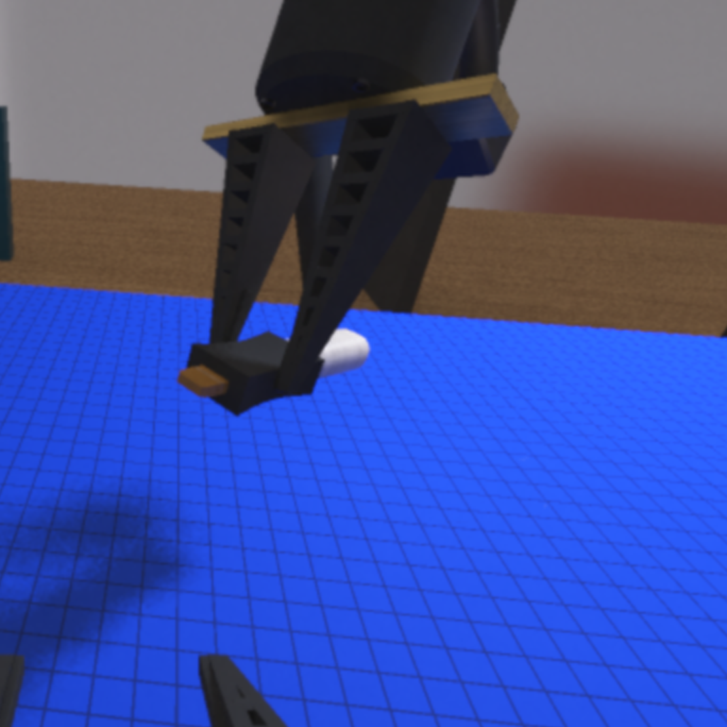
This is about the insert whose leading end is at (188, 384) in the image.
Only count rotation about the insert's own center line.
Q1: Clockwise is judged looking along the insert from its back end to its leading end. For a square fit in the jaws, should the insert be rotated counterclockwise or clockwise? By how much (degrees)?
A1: Clockwise, 15 degrees

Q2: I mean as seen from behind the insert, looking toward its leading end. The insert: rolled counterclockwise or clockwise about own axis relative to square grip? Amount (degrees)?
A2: Counterclockwise, 15 degrees

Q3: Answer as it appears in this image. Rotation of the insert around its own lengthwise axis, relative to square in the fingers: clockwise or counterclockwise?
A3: Clockwise

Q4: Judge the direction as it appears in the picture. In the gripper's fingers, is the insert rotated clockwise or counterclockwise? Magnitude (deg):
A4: Clockwise, 15 degrees
